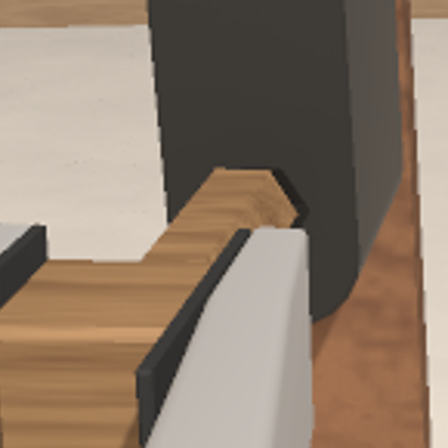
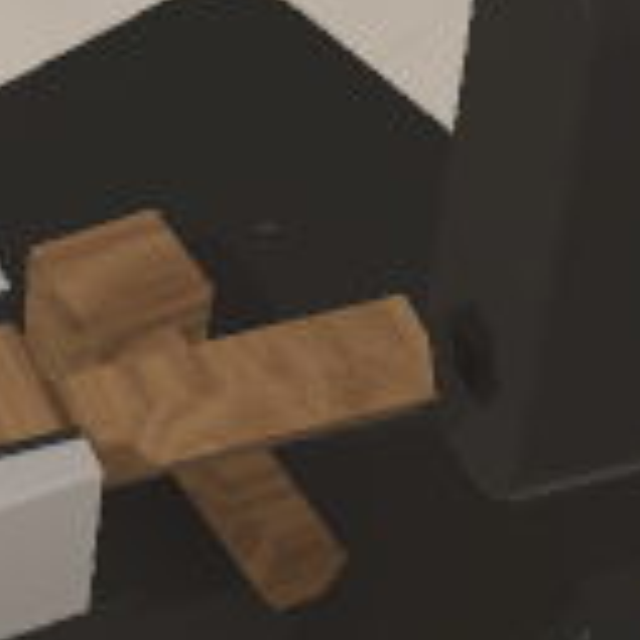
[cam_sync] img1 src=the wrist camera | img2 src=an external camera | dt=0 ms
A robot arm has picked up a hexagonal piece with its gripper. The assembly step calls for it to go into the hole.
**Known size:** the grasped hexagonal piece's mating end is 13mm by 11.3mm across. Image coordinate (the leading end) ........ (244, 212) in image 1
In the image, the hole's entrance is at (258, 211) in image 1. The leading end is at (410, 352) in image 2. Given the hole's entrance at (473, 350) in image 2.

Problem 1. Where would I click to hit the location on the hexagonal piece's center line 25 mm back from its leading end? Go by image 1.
(192, 286)
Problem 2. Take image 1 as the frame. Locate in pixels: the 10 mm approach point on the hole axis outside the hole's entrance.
(240, 236)
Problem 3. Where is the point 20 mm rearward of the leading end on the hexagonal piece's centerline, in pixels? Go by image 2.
(231, 396)
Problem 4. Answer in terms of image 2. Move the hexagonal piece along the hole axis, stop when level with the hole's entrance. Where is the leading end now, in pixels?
(476, 336)
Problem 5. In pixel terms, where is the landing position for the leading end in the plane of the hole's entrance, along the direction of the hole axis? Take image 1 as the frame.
(257, 194)
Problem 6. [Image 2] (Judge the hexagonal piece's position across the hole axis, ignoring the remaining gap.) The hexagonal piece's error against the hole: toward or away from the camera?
Toward
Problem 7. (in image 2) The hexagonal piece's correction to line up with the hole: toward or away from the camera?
Away
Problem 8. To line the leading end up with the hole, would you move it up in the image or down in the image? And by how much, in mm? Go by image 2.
1.4 mm down
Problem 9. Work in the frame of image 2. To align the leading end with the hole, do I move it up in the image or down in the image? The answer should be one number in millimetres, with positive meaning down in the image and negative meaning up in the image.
1.4
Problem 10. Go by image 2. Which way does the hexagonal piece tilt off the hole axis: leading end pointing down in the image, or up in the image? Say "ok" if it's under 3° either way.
ok
